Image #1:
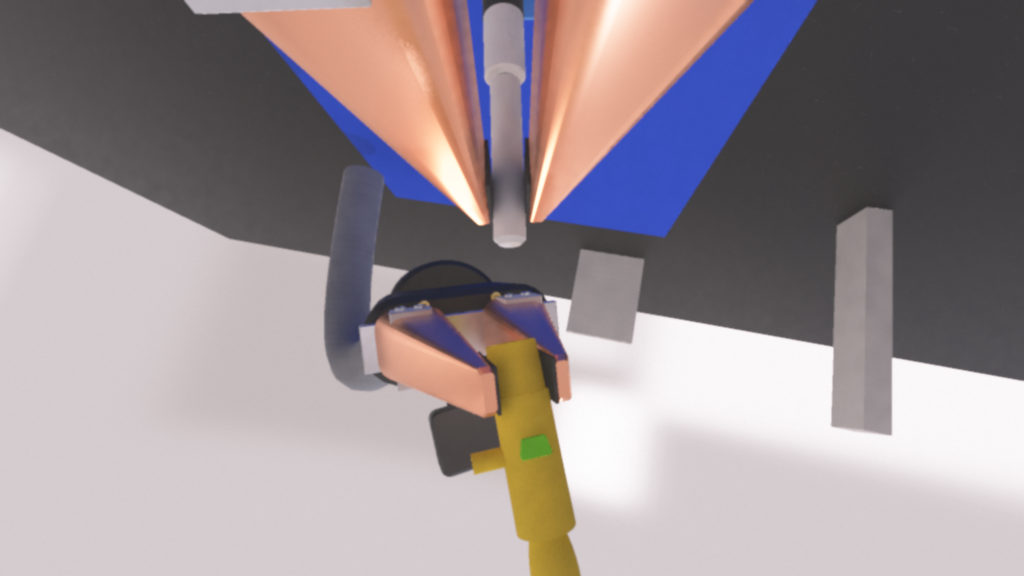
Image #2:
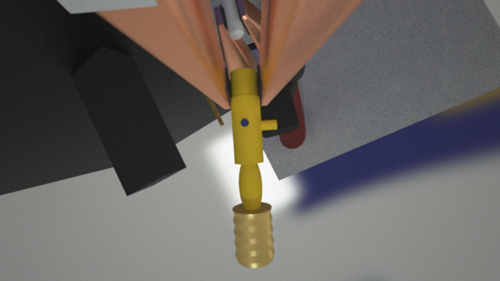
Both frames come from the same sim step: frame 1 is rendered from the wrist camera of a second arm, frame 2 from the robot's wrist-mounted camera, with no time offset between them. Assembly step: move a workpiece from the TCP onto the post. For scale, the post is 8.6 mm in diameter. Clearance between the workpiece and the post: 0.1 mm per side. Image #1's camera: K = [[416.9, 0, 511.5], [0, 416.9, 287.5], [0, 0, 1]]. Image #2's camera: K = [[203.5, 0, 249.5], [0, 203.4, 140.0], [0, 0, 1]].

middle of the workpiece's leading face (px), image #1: (510, 342)
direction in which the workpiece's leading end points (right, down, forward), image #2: [-0.06, -1.00, 0.01]
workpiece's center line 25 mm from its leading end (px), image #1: (528, 436)
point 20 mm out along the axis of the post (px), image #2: (244, 69)
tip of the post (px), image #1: (510, 244)
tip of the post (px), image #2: (237, 37)
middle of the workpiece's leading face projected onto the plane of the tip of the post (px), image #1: (507, 253)
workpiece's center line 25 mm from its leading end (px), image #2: (246, 119)
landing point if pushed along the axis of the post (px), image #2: (233, 27)
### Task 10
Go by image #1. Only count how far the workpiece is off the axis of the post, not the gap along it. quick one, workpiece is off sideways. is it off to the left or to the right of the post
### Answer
to the left
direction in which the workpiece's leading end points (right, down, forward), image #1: [-0.19, -0.97, 0.17]
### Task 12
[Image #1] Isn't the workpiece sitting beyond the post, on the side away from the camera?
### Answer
Yes
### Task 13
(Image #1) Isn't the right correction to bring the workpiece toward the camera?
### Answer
Yes
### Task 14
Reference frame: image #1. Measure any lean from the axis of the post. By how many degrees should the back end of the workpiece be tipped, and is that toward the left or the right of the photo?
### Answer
9°, toward the left.
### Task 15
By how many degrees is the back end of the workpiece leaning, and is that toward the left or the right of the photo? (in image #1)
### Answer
9°, toward the right.
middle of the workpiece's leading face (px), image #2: (243, 72)
